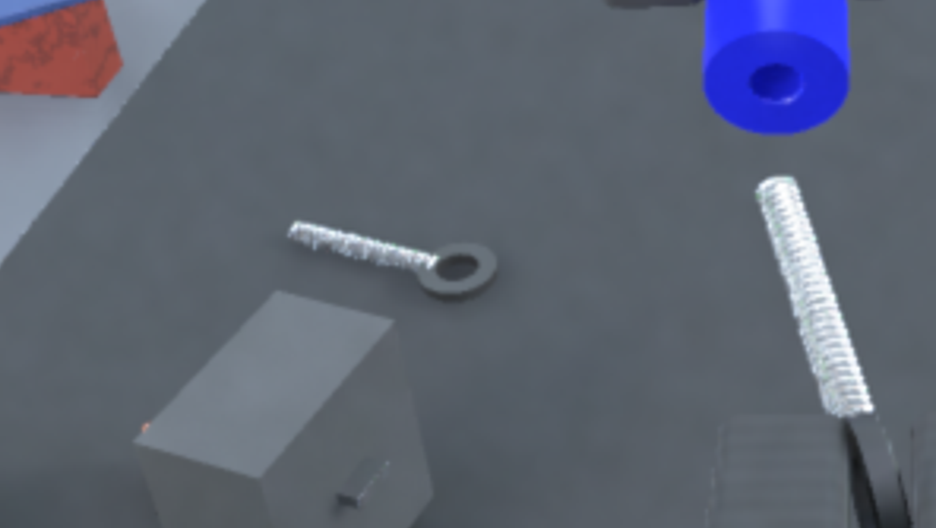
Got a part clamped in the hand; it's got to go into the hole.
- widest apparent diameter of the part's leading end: 42 px
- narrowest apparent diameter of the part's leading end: 27 px
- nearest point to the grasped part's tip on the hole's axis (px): [776, 168]
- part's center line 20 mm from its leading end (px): [831, 355]
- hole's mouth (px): [776, 84]
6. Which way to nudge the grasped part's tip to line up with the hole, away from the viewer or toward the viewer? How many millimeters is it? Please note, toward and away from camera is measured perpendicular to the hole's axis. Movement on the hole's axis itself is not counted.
2.9 mm toward
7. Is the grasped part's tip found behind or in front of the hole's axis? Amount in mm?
2.9 mm behind
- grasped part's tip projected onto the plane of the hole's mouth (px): [777, 105]
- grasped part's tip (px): [776, 190]
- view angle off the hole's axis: 44 deg
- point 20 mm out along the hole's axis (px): [775, 242]
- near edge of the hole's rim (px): [776, 65]
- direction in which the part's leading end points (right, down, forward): [-0.25, -0.70, 0.67]
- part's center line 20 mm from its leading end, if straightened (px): [776, 362]
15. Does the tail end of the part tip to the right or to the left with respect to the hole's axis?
right
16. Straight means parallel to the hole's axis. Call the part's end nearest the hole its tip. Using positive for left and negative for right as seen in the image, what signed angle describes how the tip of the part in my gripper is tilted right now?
13°
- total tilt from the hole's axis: 13 deg
